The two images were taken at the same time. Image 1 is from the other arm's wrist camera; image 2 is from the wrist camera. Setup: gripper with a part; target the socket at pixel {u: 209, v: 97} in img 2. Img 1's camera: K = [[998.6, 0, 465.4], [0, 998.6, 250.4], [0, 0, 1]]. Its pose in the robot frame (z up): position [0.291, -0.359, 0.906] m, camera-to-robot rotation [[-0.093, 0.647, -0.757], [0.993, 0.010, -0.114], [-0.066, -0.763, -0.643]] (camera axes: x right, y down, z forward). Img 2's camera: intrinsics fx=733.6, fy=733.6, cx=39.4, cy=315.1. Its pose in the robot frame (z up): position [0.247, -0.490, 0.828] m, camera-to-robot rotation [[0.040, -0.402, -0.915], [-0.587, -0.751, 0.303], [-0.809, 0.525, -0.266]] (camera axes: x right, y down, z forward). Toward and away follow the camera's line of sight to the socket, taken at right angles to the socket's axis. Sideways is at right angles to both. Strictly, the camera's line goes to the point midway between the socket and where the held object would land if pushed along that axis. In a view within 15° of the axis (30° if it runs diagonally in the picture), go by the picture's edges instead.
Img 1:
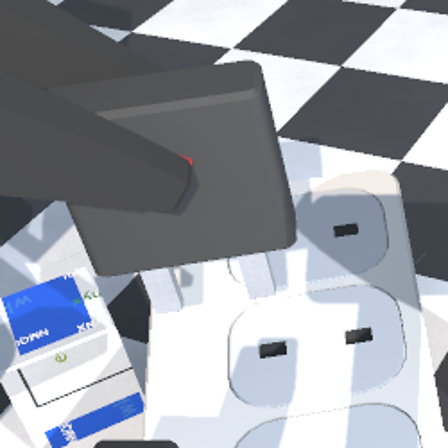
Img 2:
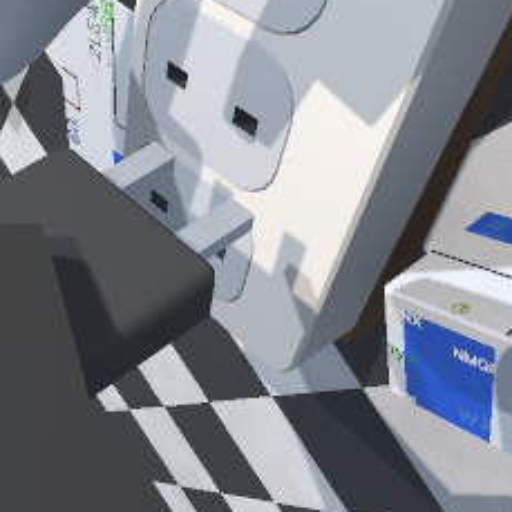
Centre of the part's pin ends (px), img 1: [217, 300]
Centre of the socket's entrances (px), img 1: [315, 342]
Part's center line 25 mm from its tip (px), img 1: [190, 219]
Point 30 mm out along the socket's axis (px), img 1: [295, 262]
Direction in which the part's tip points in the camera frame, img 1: [0.07, 0.75, 0.66]
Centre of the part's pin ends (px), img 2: [203, 182]
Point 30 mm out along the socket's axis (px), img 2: [105, 148]
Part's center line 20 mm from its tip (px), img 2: [126, 231]
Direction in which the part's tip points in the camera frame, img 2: [0.81, -0.52, 0.28]
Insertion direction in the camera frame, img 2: [0.82, -0.46, 0.35]
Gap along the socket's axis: 21 mm
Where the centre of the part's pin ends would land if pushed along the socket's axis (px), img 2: [277, 143]
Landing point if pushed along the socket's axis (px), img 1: [236, 355]
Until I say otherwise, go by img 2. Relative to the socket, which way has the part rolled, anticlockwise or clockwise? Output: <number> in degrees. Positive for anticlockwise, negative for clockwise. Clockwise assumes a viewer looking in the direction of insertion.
0
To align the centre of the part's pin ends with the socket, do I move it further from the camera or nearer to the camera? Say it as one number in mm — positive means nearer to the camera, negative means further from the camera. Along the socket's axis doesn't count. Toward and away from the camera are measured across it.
-13
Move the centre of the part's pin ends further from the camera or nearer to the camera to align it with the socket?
Further
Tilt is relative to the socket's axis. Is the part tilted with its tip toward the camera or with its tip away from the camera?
It's tilted 4° with its tip toward the camera.
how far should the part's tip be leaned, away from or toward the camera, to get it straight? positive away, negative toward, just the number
+4°
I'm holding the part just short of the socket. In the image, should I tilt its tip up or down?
Down
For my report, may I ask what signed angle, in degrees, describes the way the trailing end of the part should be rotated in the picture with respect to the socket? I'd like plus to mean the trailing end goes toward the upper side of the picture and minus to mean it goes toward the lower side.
+4°
